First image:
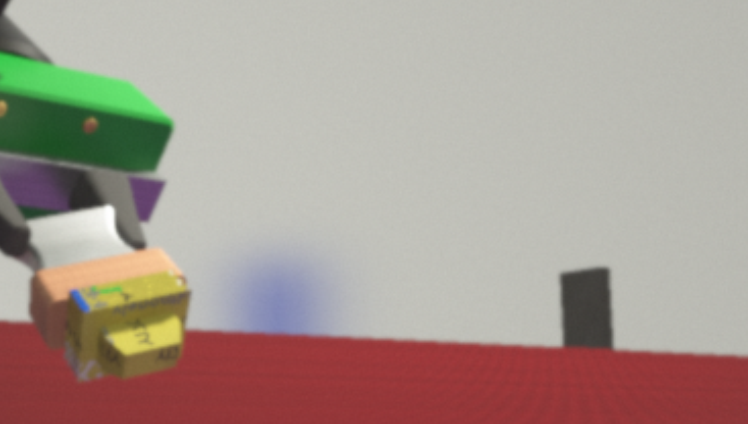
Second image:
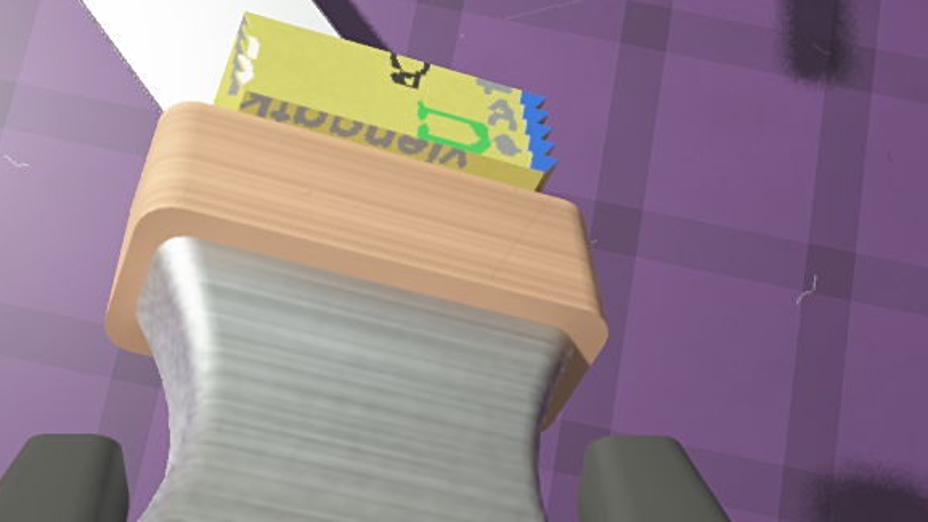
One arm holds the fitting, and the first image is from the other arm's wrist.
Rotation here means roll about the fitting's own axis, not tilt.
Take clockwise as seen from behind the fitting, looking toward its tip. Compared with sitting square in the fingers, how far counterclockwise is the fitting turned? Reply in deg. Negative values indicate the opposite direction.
-18.5
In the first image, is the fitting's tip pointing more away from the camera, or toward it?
toward
